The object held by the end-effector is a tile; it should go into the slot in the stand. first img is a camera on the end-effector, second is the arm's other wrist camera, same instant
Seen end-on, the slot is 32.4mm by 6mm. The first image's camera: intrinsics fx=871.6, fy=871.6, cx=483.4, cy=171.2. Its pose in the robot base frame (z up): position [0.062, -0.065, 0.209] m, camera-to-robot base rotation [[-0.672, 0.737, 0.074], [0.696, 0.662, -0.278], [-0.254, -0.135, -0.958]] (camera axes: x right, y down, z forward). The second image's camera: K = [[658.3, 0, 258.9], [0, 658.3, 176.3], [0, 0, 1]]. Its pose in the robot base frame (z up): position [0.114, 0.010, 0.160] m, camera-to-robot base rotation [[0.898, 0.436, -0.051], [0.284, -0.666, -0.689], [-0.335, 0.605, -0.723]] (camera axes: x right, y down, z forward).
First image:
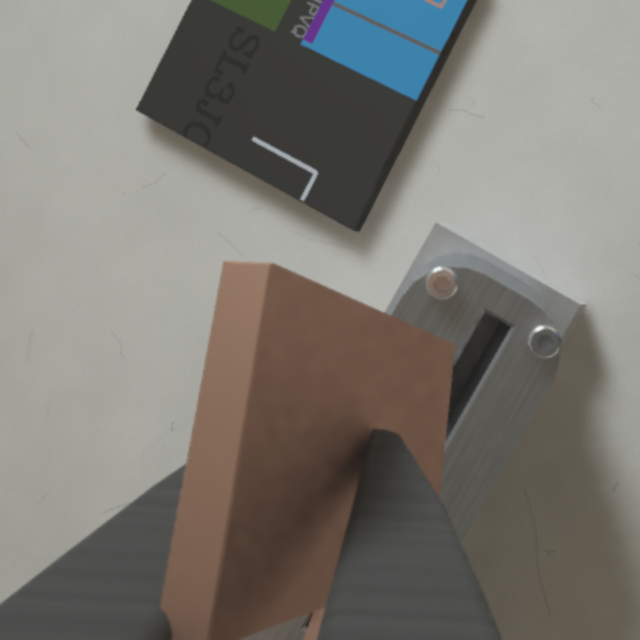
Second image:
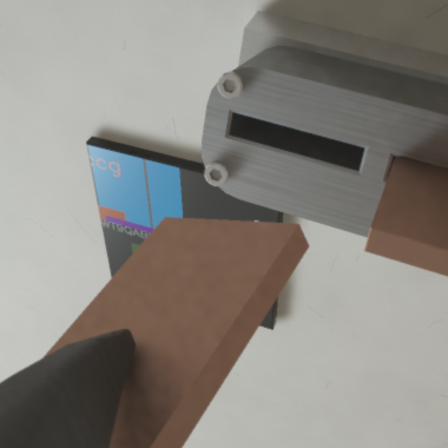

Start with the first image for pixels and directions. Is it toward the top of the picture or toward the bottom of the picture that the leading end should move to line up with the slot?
Down
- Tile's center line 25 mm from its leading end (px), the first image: (366, 447)
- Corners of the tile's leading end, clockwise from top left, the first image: (424, 342), (455, 344), (432, 567), (399, 562)
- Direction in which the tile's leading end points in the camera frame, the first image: [0.25, 0.31, 0.92]
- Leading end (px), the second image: (232, 229)
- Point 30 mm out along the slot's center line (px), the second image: (255, 190)

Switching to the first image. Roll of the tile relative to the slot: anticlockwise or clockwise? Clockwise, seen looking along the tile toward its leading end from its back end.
Anticlockwise

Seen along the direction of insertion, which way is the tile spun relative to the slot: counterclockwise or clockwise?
It's spun counterclockwise.
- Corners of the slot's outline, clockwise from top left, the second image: (231, 112), (364, 148), (358, 172), (227, 135)
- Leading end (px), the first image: (428, 450)
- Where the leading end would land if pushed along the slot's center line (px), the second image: (290, 155)
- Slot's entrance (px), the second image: (294, 142)
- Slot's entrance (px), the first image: (457, 391)
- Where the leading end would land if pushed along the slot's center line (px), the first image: (441, 381)

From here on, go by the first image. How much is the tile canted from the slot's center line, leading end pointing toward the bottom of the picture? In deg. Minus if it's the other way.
18

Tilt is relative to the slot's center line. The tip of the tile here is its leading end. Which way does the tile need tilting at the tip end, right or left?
Left

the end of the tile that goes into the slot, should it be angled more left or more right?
left
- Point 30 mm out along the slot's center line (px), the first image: (451, 440)
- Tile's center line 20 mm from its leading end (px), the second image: (170, 311)
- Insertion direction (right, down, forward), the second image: [0.30, -0.36, 0.88]
